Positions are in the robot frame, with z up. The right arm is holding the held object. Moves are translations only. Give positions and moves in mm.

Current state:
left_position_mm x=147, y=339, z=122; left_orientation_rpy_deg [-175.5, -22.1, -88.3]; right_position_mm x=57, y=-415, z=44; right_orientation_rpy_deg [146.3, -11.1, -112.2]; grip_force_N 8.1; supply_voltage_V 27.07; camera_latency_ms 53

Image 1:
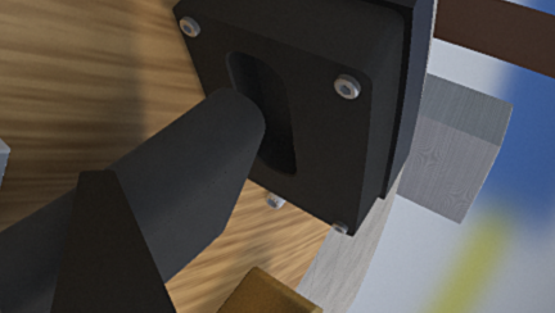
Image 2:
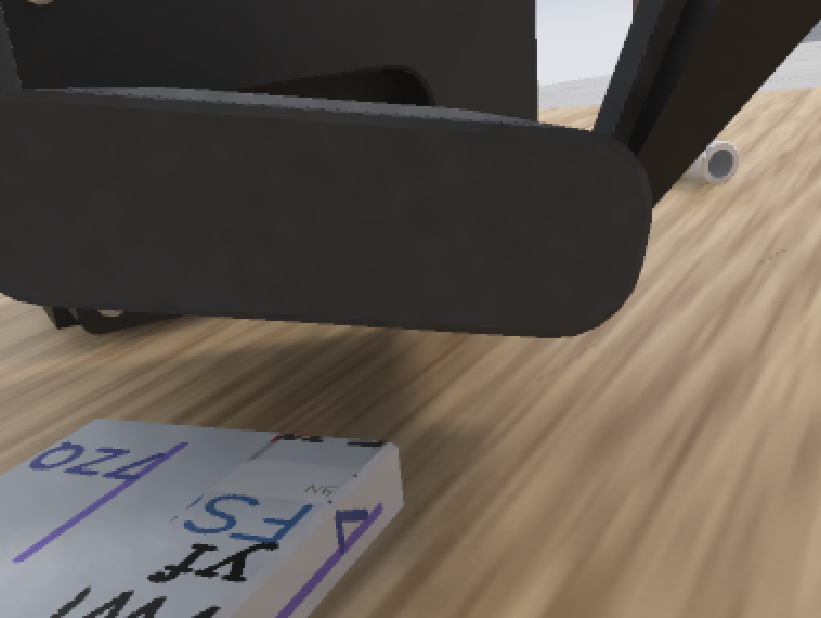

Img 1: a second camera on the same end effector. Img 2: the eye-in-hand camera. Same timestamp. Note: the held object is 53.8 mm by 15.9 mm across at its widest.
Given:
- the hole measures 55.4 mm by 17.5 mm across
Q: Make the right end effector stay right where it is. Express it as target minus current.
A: x=0, y=0, z=0
